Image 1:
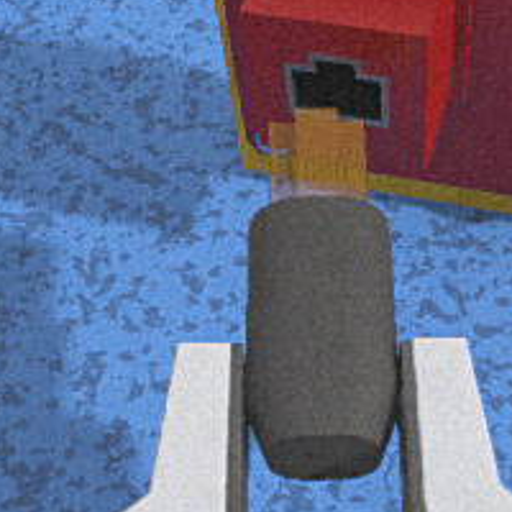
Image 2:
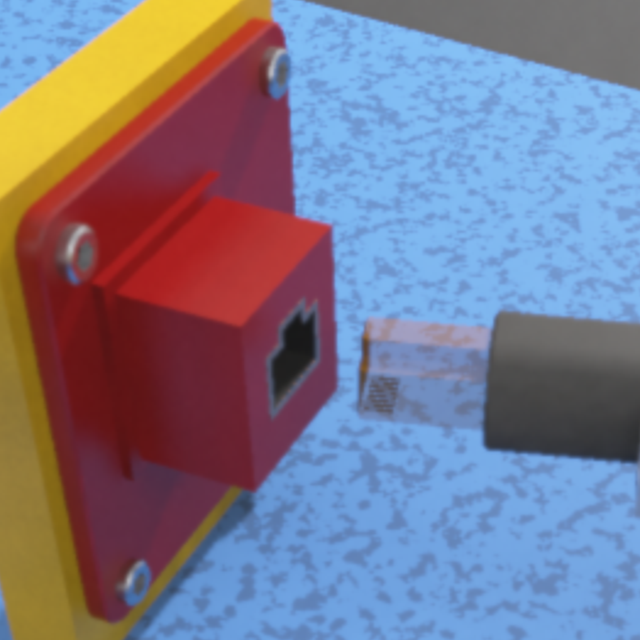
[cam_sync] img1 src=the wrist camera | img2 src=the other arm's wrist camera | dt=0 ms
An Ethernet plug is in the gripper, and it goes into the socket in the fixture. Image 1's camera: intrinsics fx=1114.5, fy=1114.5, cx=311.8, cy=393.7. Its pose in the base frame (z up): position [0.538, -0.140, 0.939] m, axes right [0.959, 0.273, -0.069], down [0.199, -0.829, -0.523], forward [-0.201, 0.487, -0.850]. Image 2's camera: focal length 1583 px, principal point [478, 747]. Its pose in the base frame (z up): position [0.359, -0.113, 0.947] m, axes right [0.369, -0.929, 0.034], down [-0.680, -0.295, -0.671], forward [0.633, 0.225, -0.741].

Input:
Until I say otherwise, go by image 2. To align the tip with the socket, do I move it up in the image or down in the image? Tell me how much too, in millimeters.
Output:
Down, 1 mm
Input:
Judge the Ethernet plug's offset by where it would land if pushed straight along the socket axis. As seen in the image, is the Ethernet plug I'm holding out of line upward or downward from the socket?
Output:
upward
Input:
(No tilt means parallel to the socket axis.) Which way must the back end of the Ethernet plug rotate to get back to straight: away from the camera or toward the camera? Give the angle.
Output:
Toward the camera, 14°
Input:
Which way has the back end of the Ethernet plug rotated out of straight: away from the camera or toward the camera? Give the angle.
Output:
Away from the camera, 14°
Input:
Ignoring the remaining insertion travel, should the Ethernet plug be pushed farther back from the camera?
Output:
Yes.
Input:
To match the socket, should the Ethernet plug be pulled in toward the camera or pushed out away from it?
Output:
Pushed out
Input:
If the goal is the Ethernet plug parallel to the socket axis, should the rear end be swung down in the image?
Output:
Yes
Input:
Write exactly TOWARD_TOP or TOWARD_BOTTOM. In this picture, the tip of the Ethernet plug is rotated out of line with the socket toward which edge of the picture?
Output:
TOWARD_BOTTOM
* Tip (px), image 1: [316, 139]
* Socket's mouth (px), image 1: [337, 95]
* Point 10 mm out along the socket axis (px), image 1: [316, 150]
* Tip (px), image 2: [363, 368]
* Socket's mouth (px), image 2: [294, 359]
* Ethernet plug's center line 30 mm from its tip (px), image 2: [614, 391]
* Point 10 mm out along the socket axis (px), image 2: [369, 379]
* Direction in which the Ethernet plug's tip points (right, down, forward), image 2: [-1.00, -0.10, 0.02]
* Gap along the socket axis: 9 mm
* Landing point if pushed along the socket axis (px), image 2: [293, 349]
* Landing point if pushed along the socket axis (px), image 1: [336, 87]
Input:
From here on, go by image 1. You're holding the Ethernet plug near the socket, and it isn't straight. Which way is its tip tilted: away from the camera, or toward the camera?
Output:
away
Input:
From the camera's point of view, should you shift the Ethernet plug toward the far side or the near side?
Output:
The far side
